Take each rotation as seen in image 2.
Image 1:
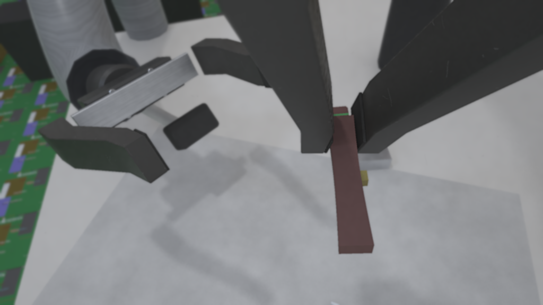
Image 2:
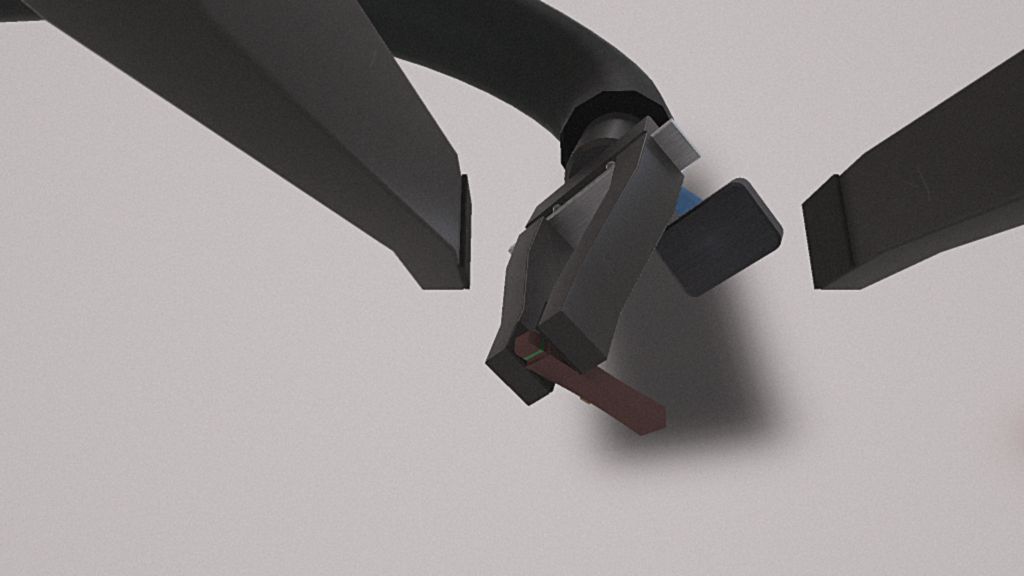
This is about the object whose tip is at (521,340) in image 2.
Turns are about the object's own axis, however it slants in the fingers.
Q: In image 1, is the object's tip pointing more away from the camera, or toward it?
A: Away
